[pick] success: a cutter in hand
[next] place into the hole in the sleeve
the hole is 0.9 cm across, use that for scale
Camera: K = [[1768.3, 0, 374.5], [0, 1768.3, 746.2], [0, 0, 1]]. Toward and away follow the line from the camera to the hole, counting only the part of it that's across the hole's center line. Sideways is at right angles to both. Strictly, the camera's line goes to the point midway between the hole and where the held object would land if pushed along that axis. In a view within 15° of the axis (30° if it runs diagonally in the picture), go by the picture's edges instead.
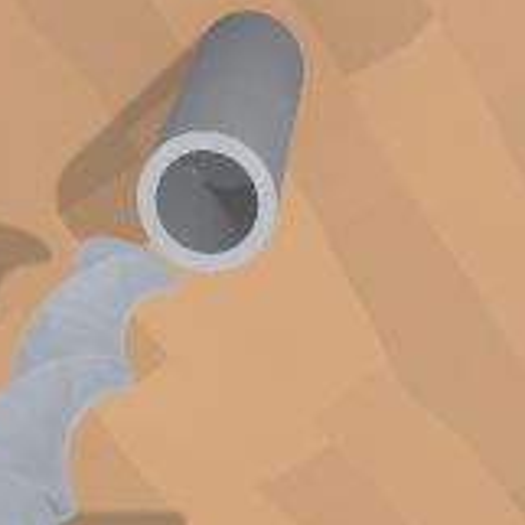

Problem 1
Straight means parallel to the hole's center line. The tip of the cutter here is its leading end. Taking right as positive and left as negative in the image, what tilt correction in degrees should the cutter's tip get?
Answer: -2°
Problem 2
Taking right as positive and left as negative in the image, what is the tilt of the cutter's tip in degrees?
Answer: 2°
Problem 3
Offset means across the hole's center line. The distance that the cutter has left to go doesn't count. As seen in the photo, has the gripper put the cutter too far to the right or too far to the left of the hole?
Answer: It has put it too far to the left.
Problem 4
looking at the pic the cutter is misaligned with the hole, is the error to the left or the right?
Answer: to the left
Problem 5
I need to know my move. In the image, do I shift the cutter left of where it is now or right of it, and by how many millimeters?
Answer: Right of it, 4.2 mm
